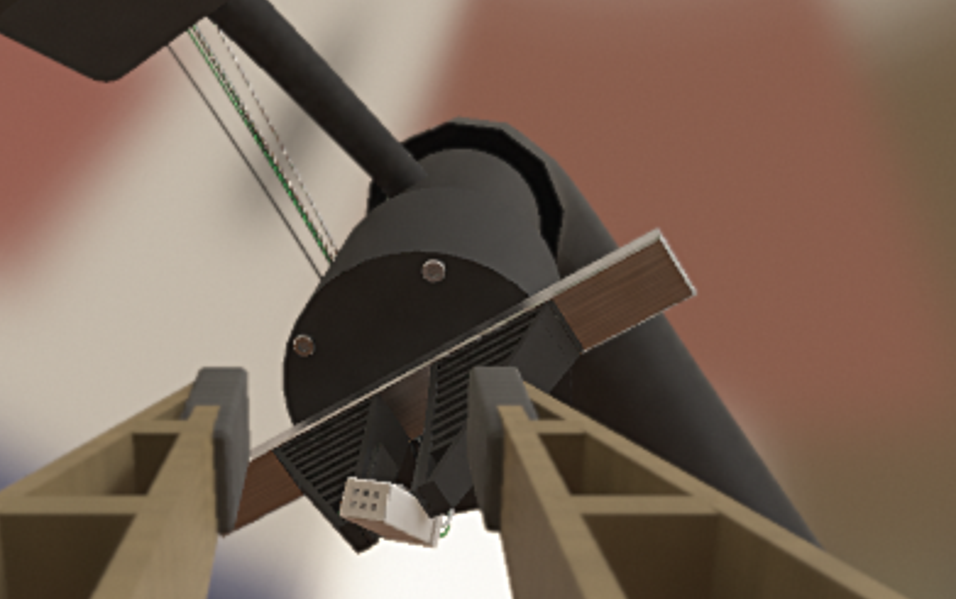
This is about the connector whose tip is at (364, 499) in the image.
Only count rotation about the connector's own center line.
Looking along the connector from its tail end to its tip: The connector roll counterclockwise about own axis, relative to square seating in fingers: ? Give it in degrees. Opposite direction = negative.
31
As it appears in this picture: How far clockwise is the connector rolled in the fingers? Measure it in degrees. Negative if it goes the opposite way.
31
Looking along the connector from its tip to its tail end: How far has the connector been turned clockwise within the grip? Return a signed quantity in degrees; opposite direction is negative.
31
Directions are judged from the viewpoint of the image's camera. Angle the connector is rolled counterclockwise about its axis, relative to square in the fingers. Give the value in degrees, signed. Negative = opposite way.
-31
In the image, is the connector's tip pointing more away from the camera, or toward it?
toward
